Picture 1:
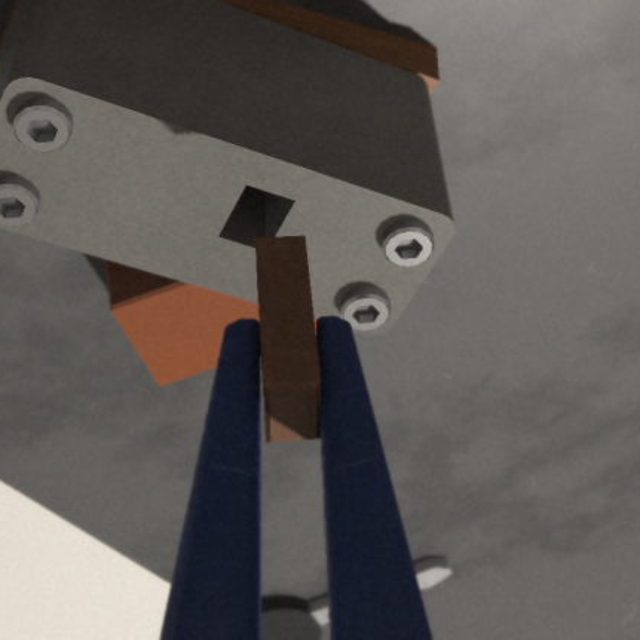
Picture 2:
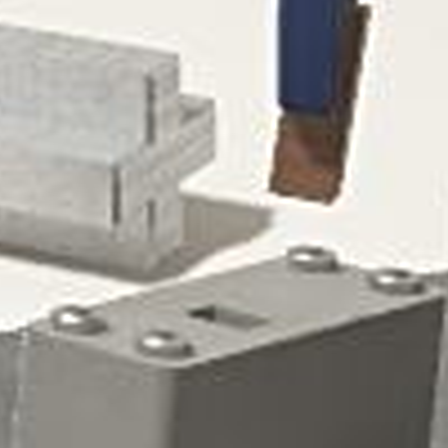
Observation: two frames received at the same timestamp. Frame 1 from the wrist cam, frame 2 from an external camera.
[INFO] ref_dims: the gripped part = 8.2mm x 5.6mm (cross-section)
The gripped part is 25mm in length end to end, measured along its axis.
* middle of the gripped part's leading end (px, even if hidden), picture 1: [280, 262]
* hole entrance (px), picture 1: [256, 218]
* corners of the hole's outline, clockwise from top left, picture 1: [246, 184], [295, 200], [266, 251], [218, 236]
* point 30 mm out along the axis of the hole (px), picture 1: [259, 393]
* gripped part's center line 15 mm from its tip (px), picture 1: [287, 350]
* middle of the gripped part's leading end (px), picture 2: [303, 195]
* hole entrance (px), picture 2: [228, 317]
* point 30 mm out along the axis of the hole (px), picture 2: [250, 84]
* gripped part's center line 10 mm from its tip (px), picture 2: [316, 117]
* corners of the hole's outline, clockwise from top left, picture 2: [180, 313], [213, 305], [275, 322], [243, 330]
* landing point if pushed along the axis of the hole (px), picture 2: [290, 332]
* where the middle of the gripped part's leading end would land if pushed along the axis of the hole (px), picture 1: [277, 168]
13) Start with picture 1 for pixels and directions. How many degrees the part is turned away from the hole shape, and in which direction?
25° counterclockwise
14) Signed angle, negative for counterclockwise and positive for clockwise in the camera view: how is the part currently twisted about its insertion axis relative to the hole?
-25°
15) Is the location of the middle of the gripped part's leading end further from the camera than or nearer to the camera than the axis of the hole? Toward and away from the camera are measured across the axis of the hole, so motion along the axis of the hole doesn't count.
nearer
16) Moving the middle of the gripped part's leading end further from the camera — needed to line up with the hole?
yes
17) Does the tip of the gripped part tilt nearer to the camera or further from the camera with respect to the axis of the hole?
further
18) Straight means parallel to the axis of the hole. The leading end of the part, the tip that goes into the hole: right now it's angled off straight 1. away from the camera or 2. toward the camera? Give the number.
1
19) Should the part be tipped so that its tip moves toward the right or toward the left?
Its tip should move toward the right.
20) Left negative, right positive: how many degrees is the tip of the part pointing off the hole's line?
-2°
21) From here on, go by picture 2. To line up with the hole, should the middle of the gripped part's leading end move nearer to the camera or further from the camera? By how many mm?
4.1 mm further
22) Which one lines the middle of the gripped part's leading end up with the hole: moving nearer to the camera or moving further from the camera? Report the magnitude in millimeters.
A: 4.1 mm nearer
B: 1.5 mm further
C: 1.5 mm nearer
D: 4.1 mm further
D
